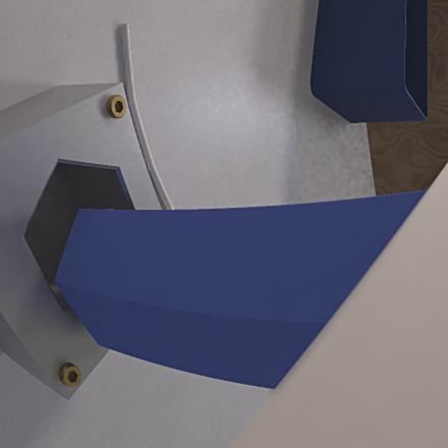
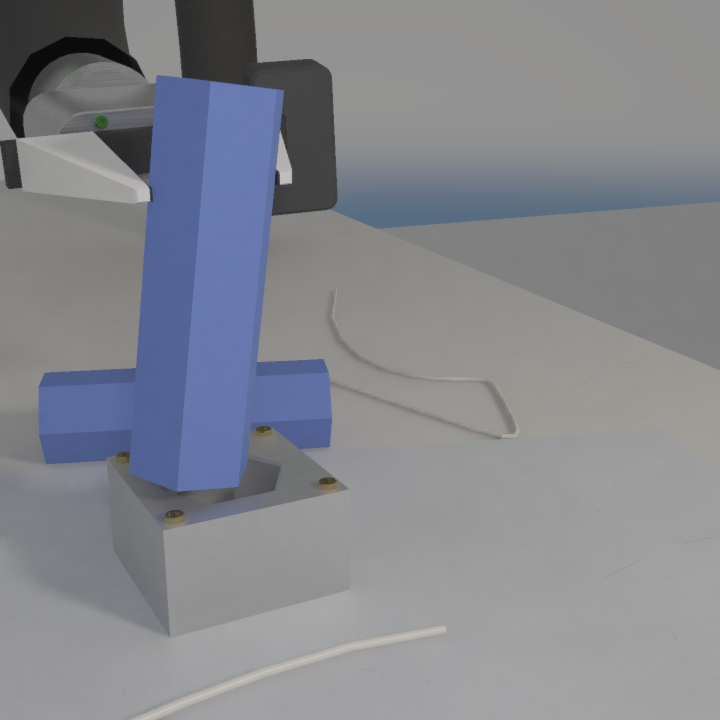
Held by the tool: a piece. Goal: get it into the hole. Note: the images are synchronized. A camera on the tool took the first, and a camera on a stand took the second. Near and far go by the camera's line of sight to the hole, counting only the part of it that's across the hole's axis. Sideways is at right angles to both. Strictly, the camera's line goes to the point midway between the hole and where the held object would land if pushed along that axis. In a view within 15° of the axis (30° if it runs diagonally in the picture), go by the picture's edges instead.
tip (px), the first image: (115, 274)
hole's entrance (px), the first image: (89, 235)
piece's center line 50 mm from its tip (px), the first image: (256, 290)
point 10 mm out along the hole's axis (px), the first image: (111, 242)
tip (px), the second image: (189, 469)
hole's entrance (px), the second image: (222, 476)
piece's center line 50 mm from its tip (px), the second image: (201, 325)
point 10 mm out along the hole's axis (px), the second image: (221, 448)
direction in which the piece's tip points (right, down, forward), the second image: [-0.12, 0.96, 0.24]
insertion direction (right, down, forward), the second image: [0.00, 0.95, 0.30]
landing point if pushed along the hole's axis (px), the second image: (190, 481)
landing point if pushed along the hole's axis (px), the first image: (105, 271)

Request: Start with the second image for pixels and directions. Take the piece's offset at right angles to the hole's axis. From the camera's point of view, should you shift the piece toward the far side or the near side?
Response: The far side

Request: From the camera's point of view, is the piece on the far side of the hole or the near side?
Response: The near side

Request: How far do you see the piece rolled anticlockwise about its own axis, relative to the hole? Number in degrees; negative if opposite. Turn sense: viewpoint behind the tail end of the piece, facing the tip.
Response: 0

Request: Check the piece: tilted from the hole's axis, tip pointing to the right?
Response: no

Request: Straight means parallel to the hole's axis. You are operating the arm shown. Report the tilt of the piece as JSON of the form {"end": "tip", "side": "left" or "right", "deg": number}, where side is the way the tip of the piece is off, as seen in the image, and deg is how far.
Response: {"end": "tip", "side": "left", "deg": 7}

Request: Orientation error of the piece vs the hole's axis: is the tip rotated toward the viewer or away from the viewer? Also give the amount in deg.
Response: toward, 2 degrees

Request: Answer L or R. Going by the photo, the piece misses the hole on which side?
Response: L

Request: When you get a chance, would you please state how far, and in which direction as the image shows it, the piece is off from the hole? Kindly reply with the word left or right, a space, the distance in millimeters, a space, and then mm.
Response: left 11 mm
